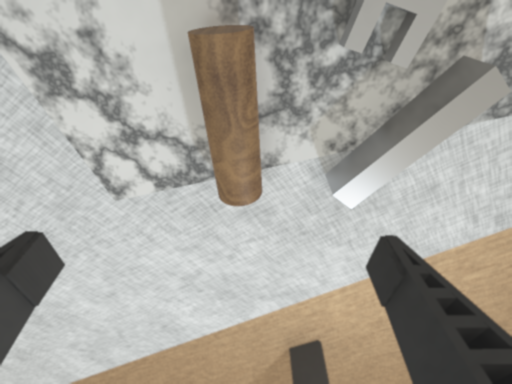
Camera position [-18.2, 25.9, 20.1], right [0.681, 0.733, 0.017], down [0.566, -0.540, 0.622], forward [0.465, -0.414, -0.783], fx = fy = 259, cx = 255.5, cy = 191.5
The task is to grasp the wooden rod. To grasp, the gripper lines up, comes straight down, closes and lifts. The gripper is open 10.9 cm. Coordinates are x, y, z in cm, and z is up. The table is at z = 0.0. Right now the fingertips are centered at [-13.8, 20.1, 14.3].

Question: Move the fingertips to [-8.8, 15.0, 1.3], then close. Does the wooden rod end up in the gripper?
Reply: Yes

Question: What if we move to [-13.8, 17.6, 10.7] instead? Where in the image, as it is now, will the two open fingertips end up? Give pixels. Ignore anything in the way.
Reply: [78, 211] and [300, 214]

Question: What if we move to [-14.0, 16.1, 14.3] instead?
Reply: [10, 292] and [281, 292]
